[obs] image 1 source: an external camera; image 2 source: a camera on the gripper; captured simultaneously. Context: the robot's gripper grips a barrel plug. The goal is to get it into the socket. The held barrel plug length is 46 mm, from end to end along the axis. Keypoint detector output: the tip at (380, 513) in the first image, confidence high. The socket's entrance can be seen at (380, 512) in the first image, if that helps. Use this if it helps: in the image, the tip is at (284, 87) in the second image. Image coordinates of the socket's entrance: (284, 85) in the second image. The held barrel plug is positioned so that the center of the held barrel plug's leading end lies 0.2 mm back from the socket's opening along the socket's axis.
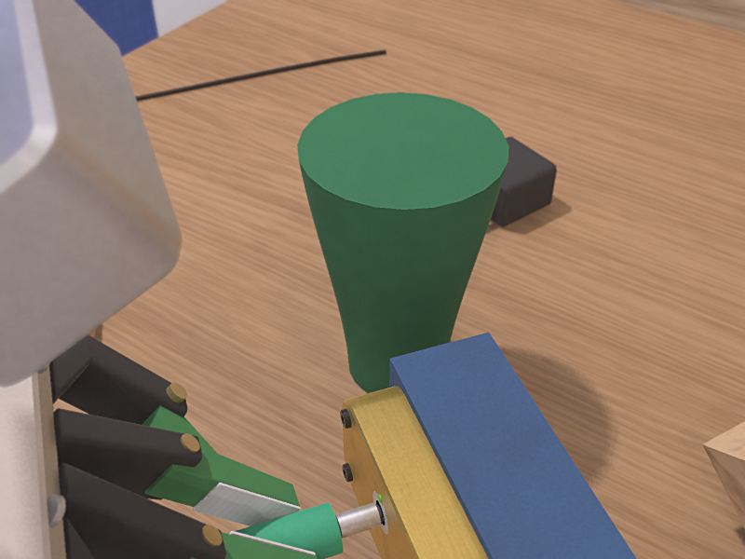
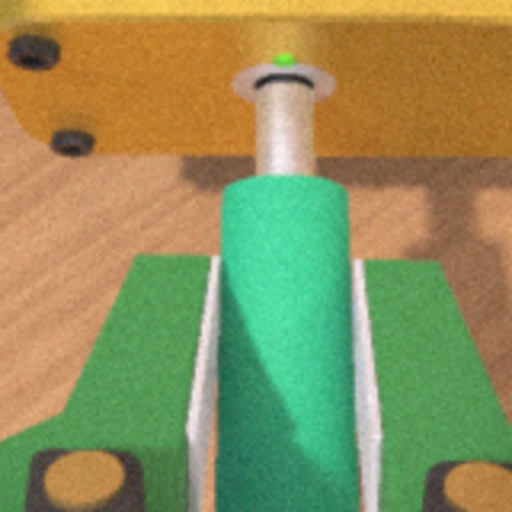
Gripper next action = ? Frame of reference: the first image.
It's lined up and straight, so guide it straight in.
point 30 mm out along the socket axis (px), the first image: (254, 552)
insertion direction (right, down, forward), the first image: [0.94, -0.23, 0.25]
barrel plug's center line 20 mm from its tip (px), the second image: (285, 295)
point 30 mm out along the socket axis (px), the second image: (283, 415)
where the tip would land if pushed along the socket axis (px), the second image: (284, 85)
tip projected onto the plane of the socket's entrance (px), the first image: (380, 513)
